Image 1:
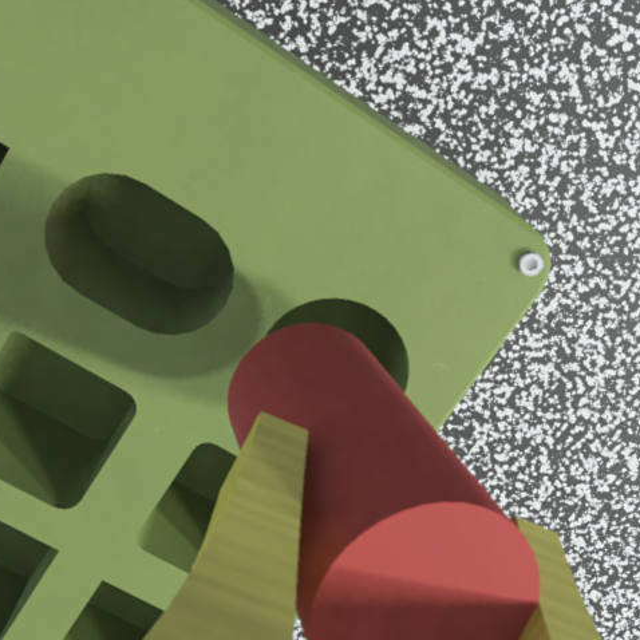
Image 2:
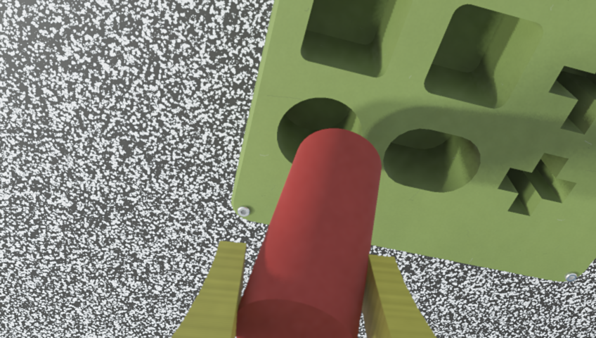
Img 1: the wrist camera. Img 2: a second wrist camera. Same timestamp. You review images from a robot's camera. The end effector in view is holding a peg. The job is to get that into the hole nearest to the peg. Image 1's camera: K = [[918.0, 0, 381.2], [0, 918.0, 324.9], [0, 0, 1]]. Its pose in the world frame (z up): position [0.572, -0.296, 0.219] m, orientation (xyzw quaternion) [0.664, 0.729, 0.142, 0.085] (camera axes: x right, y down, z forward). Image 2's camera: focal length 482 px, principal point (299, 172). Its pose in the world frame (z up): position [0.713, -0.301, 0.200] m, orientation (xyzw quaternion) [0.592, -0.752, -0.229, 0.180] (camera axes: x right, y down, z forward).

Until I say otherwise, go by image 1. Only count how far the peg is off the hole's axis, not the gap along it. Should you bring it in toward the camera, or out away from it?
Out away from it

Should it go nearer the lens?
No

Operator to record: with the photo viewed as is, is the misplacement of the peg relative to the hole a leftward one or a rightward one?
Leftward

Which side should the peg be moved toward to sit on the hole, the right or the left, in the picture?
right

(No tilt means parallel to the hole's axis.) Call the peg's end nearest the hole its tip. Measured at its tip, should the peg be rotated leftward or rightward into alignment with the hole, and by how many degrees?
Rightward, 13°

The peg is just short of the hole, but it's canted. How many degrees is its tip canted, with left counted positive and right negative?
+13°

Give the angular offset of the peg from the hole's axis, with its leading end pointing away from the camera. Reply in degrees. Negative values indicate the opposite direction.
0
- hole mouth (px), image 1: (332, 371)
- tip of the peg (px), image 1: (306, 397)
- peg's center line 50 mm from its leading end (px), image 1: (396, 556)
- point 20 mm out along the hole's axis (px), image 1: (334, 415)
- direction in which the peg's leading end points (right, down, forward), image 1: [-0.29, -0.31, 0.91]
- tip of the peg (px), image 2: (338, 165)
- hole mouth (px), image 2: (319, 136)
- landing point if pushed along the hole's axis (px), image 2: (334, 137)
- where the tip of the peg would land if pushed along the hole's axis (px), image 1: (307, 361)

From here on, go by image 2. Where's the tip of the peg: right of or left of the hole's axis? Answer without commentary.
right

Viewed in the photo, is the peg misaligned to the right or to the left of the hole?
Right

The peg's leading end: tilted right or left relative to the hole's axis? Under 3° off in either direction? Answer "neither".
right

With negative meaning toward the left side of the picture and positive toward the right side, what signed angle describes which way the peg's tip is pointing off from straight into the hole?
+13°
